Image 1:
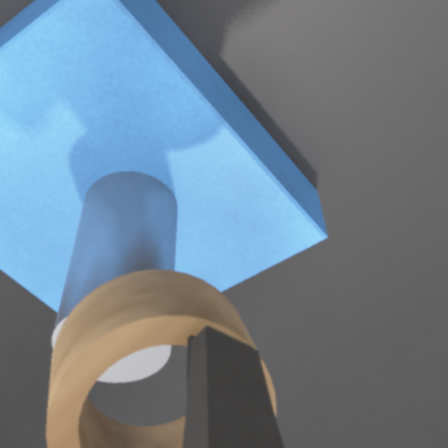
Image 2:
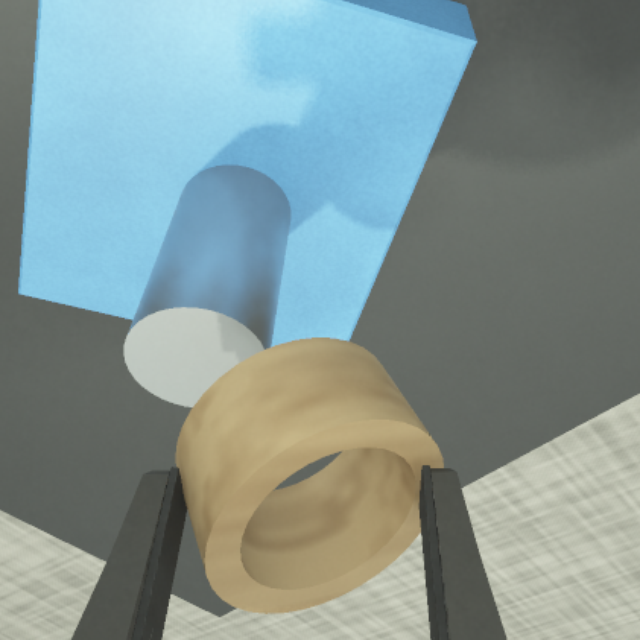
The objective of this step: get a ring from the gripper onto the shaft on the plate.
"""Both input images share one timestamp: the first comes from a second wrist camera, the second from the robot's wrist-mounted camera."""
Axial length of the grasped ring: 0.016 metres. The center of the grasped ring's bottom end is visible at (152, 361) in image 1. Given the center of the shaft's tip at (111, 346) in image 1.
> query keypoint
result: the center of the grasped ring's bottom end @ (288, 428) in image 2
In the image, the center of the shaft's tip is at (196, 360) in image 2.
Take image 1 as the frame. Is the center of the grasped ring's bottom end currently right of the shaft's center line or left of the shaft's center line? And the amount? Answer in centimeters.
right, 0.71 cm
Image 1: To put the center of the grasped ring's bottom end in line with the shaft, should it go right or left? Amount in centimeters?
left, 0.71 cm
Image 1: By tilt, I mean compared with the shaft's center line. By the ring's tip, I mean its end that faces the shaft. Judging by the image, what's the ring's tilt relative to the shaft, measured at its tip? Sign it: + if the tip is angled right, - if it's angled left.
-7.5°
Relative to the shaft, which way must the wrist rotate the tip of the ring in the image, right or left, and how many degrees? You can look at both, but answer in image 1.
Right, 7.5 degrees
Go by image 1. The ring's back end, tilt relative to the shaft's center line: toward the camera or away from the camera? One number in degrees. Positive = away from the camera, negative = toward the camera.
-24.5
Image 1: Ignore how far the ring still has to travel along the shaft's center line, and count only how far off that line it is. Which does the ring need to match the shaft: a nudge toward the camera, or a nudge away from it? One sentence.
It needs a nudge away from the camera.
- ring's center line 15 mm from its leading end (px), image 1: (163, 419)
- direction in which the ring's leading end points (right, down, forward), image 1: [-0.17, -0.20, 0.97]
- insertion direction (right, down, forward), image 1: [0.01, -0.57, 0.82]
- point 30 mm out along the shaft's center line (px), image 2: (146, 550)
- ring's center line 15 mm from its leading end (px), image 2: (329, 515)
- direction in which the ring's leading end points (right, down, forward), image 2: [-0.40, -0.44, 0.80]
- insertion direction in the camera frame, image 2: [0.02, -0.55, 0.83]
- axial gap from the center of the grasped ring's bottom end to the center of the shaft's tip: 1.23 cm
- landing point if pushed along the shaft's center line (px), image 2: (296, 361)
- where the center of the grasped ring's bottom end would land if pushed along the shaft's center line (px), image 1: (156, 301)
